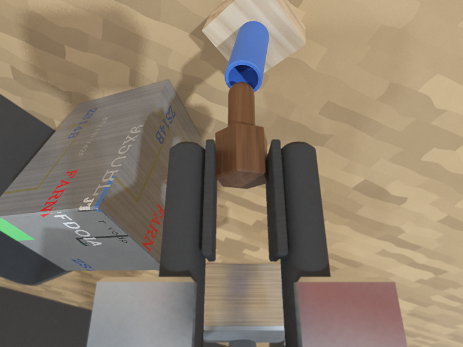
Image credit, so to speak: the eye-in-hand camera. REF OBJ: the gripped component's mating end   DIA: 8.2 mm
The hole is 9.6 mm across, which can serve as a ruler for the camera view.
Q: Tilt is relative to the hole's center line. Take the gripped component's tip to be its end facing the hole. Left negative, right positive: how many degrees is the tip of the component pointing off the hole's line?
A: -12°
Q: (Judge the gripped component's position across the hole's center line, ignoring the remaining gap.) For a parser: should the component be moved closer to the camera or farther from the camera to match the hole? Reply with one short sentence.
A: It should be moved closer to the camera.
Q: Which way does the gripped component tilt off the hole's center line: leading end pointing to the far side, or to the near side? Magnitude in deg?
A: Near side, 18°
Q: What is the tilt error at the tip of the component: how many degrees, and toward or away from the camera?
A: 18° toward the camera
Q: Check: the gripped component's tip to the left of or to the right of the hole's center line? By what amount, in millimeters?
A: Left, 0.2 mm
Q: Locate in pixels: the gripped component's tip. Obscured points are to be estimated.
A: [241, 85]
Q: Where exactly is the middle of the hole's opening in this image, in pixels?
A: [243, 79]
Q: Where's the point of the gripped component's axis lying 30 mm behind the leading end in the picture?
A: [242, 173]
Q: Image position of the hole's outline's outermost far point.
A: [240, 91]
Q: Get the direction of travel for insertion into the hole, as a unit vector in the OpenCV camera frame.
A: [0.15, -0.74, 0.65]
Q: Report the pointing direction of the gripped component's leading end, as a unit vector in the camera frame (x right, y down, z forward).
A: [0.00, -0.93, 0.37]
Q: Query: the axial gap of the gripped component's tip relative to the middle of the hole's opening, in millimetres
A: 1.5 mm
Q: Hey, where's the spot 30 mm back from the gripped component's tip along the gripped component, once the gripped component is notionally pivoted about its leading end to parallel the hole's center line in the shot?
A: [225, 151]
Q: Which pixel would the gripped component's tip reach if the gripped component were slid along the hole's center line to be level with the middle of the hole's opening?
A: [241, 82]
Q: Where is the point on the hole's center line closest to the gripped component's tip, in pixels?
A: [242, 81]
